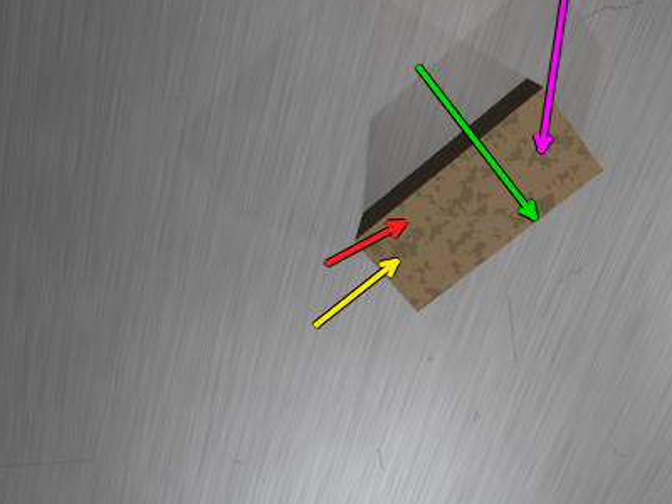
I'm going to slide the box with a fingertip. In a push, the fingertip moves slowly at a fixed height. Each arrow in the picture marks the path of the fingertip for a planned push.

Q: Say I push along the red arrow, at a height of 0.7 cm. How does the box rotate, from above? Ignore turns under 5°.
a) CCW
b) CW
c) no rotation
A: c
